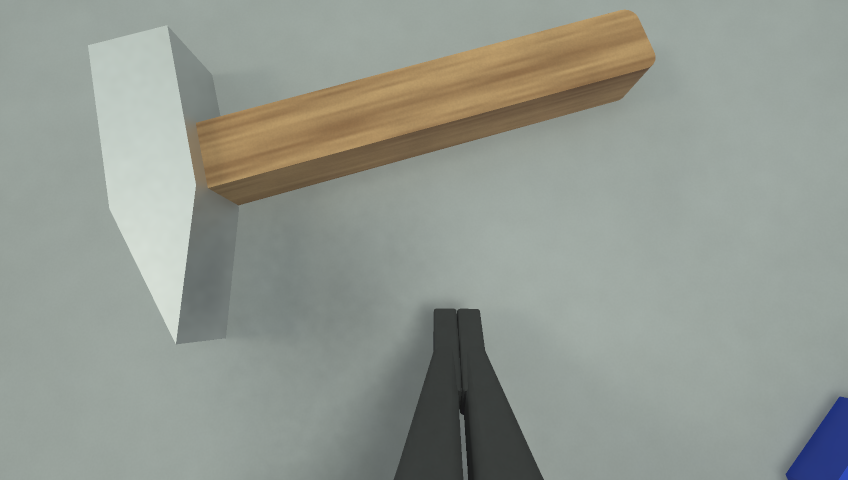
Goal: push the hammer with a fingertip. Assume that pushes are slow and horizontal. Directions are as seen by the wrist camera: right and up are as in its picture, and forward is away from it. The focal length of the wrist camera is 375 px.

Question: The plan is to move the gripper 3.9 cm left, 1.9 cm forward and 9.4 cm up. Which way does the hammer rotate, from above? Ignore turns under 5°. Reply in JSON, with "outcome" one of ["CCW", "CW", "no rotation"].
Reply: {"outcome": "CCW"}

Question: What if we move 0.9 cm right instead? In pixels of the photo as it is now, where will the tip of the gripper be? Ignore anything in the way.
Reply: [482, 321]

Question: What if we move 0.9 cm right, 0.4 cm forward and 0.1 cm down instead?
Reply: [480, 322]
